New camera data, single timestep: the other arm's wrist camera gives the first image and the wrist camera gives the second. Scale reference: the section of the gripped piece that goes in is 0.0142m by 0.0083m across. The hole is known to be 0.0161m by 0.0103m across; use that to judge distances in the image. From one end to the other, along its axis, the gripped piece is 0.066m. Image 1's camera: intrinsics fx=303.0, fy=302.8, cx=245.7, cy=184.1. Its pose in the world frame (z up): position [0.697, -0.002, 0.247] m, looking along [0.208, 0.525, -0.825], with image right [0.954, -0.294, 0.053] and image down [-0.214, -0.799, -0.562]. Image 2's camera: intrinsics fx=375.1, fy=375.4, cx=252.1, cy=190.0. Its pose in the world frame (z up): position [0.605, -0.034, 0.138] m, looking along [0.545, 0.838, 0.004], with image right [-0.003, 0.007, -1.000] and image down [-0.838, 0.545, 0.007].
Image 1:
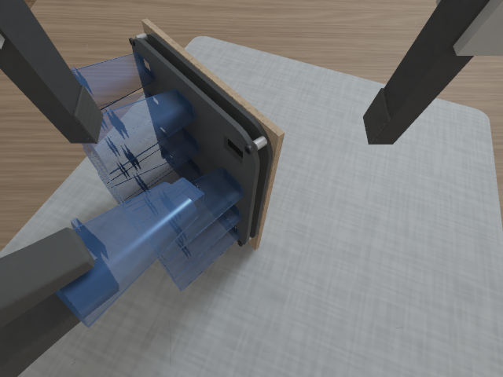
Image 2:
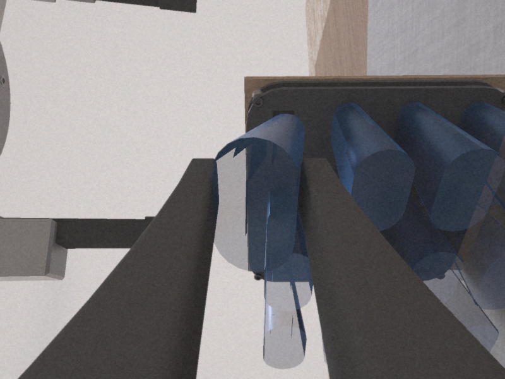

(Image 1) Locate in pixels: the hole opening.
(232, 149)
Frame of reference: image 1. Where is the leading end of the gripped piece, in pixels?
(193, 190)
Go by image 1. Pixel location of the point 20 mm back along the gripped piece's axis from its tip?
(161, 214)
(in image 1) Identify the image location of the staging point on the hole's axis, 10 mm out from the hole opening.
(218, 158)
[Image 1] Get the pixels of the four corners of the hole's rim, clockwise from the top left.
(223, 134), (243, 152), (242, 164), (223, 146)
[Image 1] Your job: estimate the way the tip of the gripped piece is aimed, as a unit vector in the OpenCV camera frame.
[0.59, -0.50, 0.63]
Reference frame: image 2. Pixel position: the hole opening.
(283, 126)
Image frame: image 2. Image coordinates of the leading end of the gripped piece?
(287, 139)
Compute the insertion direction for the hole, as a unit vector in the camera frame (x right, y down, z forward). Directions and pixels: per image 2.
[0.00, -0.55, 0.83]
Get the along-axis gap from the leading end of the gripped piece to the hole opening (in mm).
31.7
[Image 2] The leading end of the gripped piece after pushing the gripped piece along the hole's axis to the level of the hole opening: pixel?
(282, 109)
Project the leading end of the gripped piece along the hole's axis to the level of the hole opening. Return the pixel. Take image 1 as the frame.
(243, 158)
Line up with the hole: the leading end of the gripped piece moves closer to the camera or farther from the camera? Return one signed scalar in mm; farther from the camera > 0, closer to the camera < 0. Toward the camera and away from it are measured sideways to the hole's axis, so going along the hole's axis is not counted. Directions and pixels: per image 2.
8.8
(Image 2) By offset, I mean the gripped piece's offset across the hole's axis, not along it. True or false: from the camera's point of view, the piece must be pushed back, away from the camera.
True
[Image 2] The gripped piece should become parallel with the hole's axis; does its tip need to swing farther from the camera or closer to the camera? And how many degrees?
13° closer
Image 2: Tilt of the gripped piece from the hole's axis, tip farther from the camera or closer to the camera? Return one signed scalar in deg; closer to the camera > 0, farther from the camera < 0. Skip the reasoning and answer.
-13
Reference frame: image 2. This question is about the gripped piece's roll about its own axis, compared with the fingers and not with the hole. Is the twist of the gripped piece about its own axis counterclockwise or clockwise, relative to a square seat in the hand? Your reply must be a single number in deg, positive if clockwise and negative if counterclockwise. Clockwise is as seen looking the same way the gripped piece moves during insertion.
1
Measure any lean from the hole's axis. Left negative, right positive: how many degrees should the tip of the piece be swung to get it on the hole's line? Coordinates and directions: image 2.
-9°
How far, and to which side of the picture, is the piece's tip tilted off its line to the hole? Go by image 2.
9° to the right
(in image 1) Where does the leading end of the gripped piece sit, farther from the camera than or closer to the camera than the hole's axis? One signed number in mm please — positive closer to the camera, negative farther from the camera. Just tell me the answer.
5.3
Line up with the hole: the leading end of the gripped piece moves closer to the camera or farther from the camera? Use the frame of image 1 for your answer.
Farther
